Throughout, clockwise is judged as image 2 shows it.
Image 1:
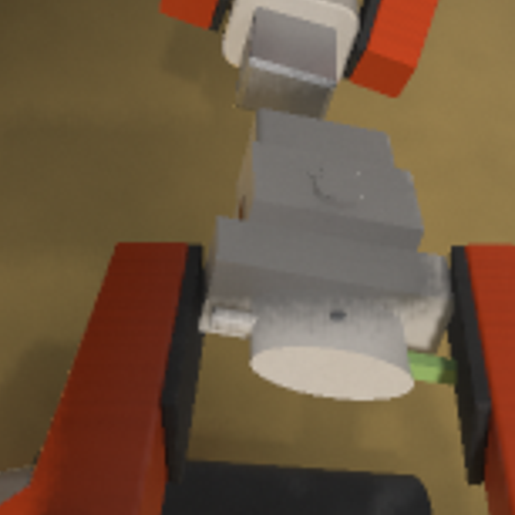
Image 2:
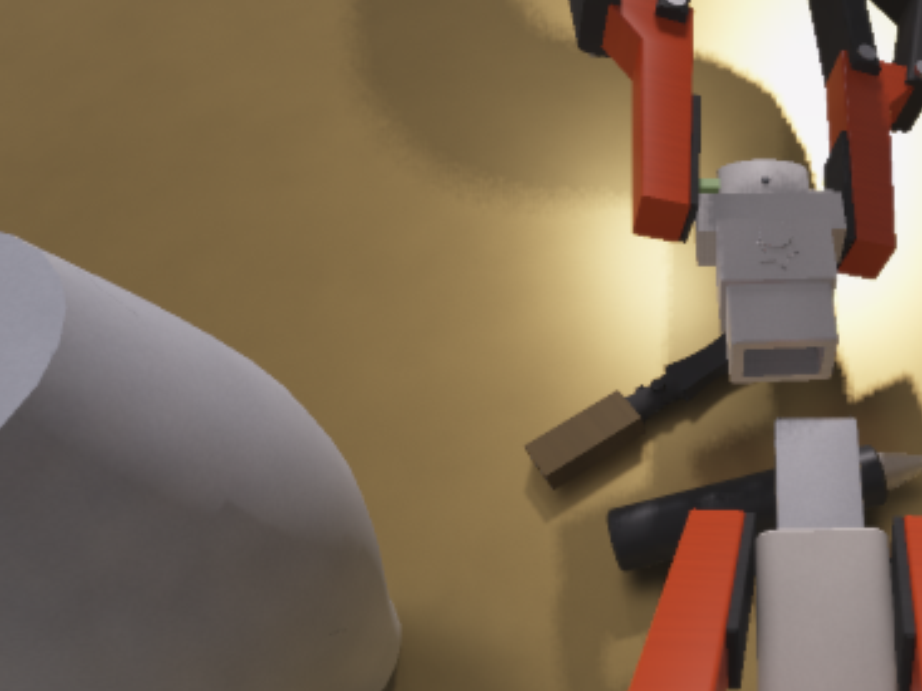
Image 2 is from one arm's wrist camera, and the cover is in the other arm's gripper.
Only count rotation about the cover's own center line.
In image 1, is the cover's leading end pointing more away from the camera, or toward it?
away

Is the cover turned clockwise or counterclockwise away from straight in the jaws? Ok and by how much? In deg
counterclockwise, 14.2°

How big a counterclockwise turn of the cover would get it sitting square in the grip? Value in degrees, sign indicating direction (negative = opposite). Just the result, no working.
-14.2
